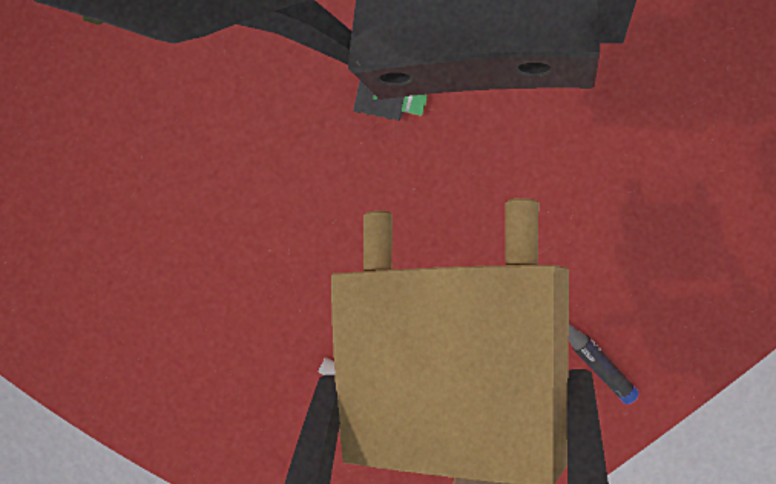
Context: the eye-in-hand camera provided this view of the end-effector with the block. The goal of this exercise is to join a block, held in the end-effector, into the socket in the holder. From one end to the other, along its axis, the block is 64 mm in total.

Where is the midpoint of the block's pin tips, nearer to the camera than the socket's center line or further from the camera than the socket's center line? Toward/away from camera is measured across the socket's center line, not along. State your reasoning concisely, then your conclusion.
Leading end at (445, 205), socket at (462, 72)
Gap along the axis ≈ 39.3 mm
Pushed straight in, it lands at (450, 55)
Its miss has a component of 17.1 px nearer to the camera
Scale that way ≈ 1.53 px/mm
Offset = 17.1 / 1.53 = 11.2 mm
Final answer: nearer

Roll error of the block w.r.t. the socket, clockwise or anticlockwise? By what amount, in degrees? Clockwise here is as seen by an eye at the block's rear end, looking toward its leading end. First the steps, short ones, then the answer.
Across its leading end, its midline runs from (366, 214) to (537, 199)
Matched to the socket, that would run from (357, 211) to (540, 203)
So it's rolled about 13° anticlockwise
Final answer: anticlockwise, 13 degrees

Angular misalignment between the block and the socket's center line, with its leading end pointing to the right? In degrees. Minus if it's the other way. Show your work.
Leading end at (445, 205)
50 mm back along its center line: (448, 413)
If it were straight, that would be at (449, 413)
The difference has a component of 1.0 px to the left
At about 4.08 px/mm, that's 1.0 / 4.08 = 0.2 mm
Its rear end leans asin(0.2 / 50) = 0° that way
Final answer: 0

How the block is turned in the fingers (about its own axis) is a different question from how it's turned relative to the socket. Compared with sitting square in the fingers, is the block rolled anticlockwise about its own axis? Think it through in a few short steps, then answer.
Across its leading end, its midline runs from (366, 214) to (537, 199)
Square in the fingers, that would run from (357, 211) to (540, 203)
So it's rolled about 13° anticlockwise
Final answer: yes
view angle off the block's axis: 81 degrees
